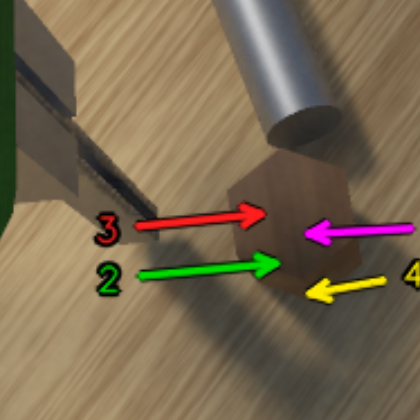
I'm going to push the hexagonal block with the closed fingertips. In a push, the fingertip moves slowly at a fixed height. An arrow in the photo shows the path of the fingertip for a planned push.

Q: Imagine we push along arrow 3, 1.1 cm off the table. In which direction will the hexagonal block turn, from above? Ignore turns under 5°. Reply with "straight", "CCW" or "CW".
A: CW

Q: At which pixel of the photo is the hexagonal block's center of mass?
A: (298, 229)

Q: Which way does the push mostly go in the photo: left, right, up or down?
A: right

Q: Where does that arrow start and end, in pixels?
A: From (138, 226) to (261, 214)
